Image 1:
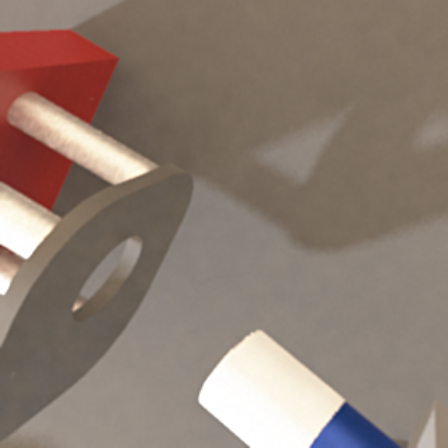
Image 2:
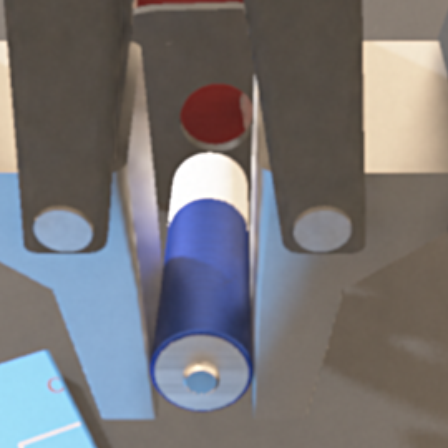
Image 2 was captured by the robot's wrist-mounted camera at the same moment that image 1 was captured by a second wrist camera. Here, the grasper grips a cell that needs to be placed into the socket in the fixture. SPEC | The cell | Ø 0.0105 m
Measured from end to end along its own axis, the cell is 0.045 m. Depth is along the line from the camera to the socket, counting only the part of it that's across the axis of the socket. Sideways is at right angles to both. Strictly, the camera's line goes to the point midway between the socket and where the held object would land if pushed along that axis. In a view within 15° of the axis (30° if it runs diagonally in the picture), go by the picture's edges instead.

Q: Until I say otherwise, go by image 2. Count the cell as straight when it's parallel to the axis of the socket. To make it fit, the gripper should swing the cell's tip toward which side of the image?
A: Left

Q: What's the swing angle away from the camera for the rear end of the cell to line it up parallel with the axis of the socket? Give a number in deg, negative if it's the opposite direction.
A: +8

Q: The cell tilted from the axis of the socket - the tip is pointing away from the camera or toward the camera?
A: away

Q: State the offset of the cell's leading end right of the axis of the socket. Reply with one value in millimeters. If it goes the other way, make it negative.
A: -2.3

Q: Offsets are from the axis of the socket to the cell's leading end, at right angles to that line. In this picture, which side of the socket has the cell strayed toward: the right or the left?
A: It has strayed toward the left.

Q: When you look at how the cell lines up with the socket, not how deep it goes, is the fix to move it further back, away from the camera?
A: No

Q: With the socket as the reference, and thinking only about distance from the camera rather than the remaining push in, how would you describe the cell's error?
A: Further from the camera than the target
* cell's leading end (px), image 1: (229, 363)
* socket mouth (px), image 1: (108, 278)
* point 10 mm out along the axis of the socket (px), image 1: (177, 320)
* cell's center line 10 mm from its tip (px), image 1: (291, 416)
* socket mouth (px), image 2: (217, 118)
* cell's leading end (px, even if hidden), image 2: (210, 186)
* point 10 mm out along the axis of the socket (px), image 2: (221, 151)
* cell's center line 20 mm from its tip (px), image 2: (207, 256)
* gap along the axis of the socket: 18.0 mm
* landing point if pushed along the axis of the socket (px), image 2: (203, 124)
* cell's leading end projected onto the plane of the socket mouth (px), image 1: (106, 289)
